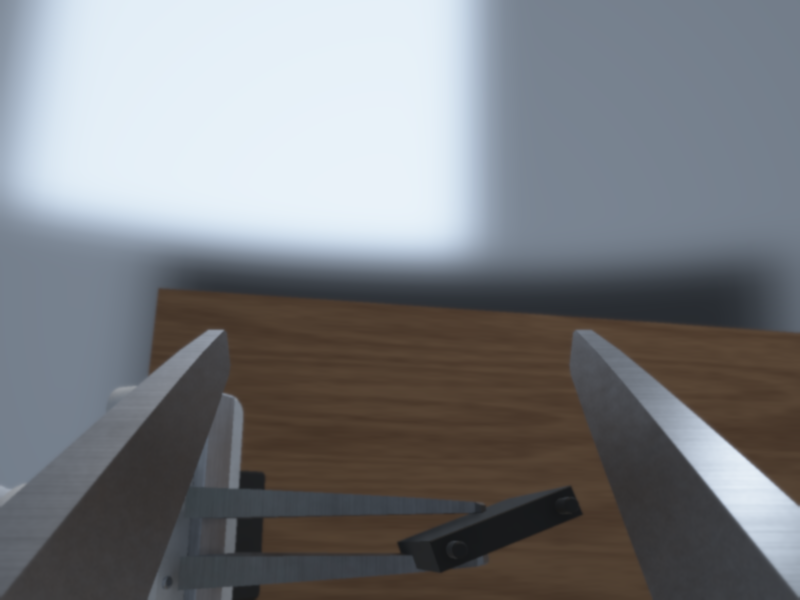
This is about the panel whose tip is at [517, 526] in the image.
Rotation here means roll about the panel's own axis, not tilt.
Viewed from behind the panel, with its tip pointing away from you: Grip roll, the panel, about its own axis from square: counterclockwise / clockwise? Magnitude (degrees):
clockwise, 19 degrees
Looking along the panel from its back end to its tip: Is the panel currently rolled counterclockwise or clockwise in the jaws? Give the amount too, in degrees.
clockwise, 19 degrees
